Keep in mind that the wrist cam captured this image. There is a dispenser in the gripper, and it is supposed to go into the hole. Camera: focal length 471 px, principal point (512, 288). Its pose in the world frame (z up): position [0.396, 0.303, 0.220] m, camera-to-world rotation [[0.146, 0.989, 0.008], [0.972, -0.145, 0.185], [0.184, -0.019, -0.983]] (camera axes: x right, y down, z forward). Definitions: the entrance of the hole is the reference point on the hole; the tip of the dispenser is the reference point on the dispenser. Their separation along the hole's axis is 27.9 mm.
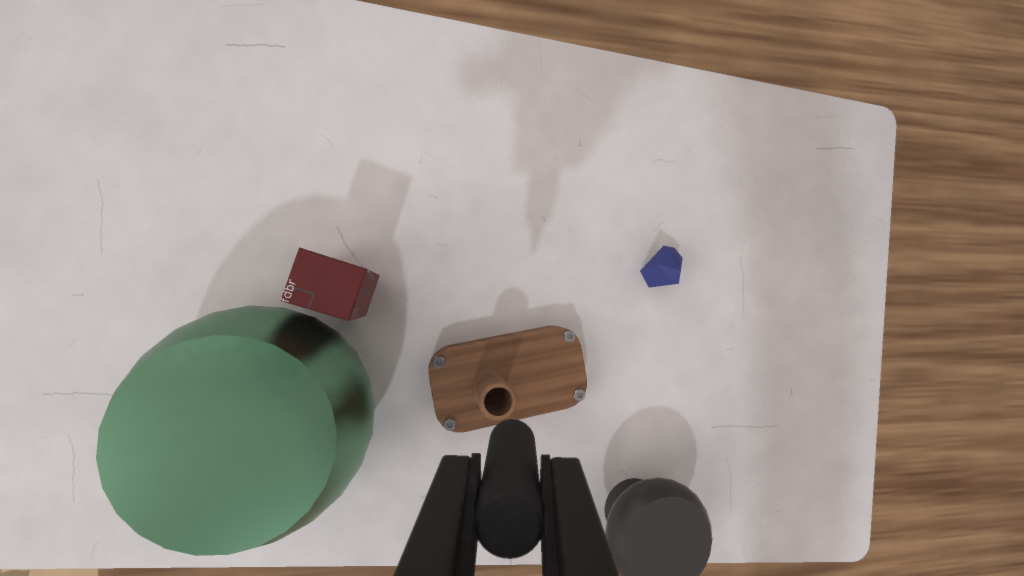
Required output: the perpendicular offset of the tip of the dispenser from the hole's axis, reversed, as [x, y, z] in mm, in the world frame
[-0.6, -0.5, 0.0]

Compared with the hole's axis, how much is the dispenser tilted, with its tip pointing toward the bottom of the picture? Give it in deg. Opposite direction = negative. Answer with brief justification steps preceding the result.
Tip at (513, 421)
50 mm back along its center line: (510, 482)
If it were straight, that would be at (553, 476)
The difference has a component of 4.4 px toward the bottom of the picture
At about 4.34 px/mm, that's 4.4 / 4.34 = 1.0 mm
Its tail end leans asin(1.0 / 50) = 1° that way, so its tip points toward the top of the picture
Answer: -1

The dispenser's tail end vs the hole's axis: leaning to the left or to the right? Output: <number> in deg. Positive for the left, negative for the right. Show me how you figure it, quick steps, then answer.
Tip at (513, 421)
50 mm back along its center line: (510, 482)
If it were straight, that would be at (553, 476)
The difference has a component of 41.6 px to the left
At about 4.21 px/mm, that's 41.6 / 4.21 = 9.9 mm
Its tail end leans asin(9.9 / 50) = 11° that way, so its tip points to the right
Answer: +11

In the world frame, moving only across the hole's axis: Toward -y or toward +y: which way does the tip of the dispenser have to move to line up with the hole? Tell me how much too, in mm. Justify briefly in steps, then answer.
Move to the right ≈ -0.6 mm, along [0.15, 0.99, 0.00]
Move toward the bottom of the picture ≈ -0.5 mm, along [0.99, -0.15, 0.00]
y: -0.6 × 0.99 + -0.5 × -0.15 = -0.5 mm
Answer: -y, 0.5 mm

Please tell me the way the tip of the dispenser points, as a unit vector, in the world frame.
[0.01, 0.20, -0.98]

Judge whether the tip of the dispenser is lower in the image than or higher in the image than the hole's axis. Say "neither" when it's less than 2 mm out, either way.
neither

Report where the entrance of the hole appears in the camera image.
(498, 401)

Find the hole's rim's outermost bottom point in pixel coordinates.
(498, 416)

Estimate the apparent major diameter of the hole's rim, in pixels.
29 px

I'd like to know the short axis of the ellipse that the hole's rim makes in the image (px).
28 px

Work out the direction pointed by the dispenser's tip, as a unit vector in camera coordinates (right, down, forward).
[0.01, 0.00, 1.00]

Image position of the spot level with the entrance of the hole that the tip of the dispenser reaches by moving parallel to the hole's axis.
(499, 402)
